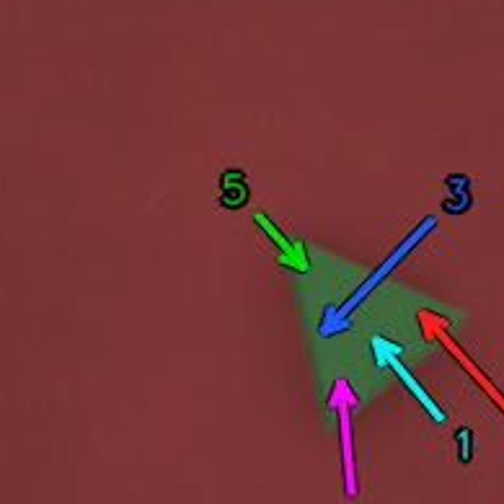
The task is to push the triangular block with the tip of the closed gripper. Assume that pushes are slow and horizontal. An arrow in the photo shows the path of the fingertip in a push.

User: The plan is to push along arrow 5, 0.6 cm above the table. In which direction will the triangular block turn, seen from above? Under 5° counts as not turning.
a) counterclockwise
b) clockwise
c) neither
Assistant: c
